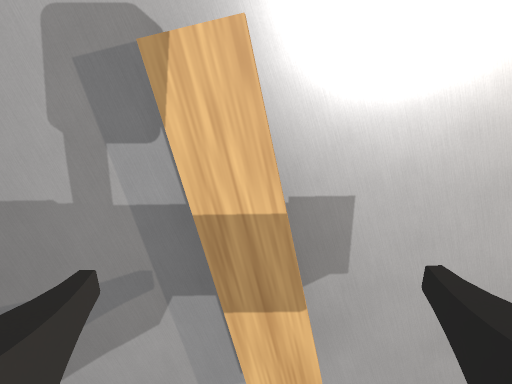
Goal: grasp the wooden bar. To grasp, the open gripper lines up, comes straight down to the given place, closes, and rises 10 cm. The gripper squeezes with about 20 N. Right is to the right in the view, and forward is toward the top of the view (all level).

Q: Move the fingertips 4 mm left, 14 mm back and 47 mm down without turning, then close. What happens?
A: It's held firmly, and lifts cleanly.

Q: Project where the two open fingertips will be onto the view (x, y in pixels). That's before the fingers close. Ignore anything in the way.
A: (137, 239) and (360, 236)

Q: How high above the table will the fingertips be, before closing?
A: 6 mm
